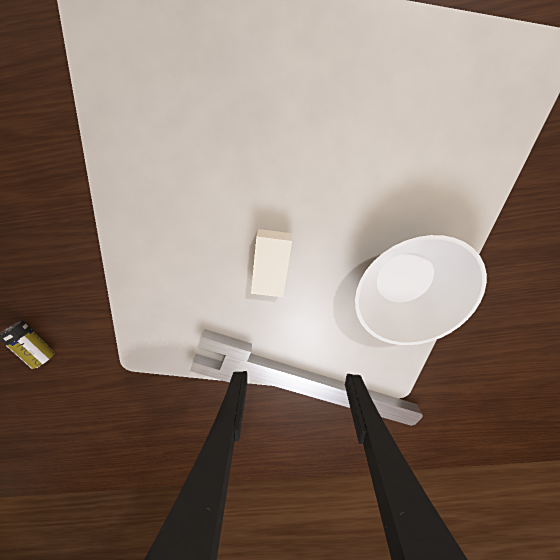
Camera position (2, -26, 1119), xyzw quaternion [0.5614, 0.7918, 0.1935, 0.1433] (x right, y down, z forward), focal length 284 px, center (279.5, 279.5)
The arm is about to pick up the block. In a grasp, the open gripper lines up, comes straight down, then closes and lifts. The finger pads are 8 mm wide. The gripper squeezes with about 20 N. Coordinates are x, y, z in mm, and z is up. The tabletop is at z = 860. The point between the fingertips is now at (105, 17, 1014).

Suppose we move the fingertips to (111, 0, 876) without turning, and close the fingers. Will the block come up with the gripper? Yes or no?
Yes

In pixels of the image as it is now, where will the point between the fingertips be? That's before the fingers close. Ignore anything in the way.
(270, 264)

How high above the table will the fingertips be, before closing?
16 mm
